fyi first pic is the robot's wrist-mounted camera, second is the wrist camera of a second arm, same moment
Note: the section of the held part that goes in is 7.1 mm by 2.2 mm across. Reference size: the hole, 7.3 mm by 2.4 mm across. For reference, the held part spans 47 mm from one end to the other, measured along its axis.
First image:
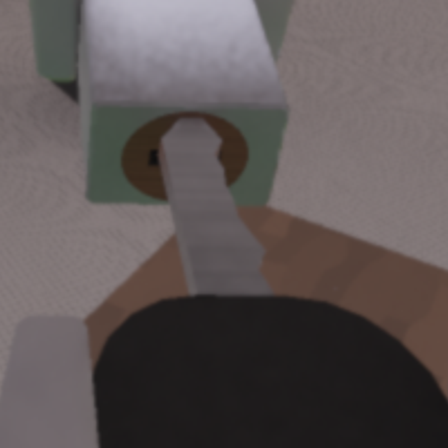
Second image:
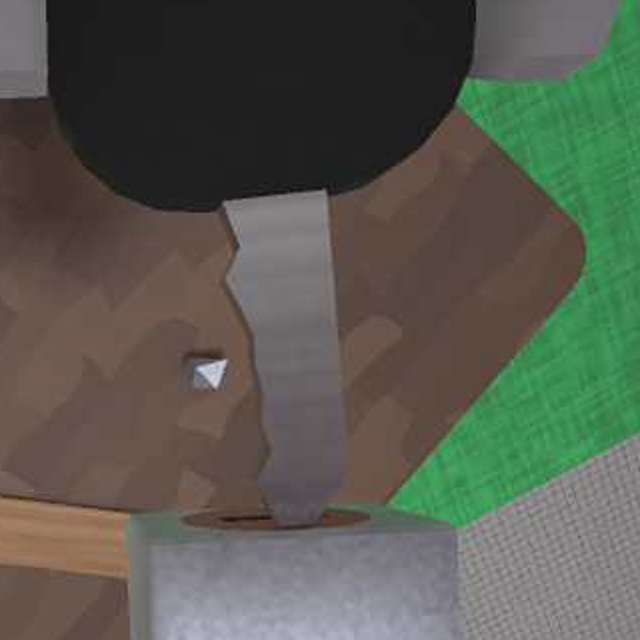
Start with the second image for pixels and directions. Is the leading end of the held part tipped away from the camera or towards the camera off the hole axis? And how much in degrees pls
away, 1°
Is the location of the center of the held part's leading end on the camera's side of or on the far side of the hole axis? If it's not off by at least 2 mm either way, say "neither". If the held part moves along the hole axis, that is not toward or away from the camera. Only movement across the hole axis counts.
camera's side
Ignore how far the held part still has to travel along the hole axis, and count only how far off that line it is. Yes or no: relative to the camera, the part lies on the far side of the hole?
No
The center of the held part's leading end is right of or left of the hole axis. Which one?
right
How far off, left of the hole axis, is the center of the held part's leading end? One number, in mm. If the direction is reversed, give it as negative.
-1.3
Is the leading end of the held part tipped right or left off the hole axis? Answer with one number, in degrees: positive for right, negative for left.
3
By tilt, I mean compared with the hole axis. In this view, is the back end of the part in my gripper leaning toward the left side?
Yes
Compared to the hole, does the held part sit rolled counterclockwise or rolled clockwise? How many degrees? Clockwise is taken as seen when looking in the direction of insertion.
clockwise, 4°
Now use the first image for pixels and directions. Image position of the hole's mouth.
(184, 158)
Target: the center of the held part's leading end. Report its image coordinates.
(189, 126)
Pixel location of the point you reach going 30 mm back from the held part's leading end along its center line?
(269, 417)
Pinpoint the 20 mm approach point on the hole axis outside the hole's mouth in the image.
(216, 332)
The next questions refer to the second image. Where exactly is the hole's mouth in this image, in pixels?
(272, 517)
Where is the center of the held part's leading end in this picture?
(293, 522)
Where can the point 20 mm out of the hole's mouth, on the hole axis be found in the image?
(262, 233)
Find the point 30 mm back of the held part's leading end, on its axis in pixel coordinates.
(253, 56)
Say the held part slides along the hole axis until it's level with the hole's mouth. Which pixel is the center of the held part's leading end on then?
(293, 526)
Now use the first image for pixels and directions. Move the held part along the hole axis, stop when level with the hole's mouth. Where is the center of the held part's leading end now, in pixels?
(189, 124)
